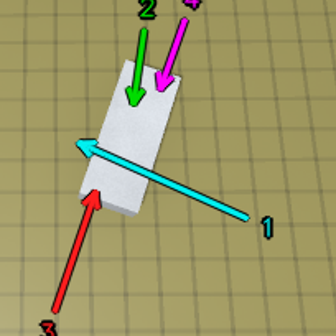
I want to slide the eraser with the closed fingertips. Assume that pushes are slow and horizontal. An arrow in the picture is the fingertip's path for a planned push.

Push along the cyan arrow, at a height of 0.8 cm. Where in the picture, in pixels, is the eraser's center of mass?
(129, 138)

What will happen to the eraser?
It slides, and turns clockwise by about 60° (seen from above).
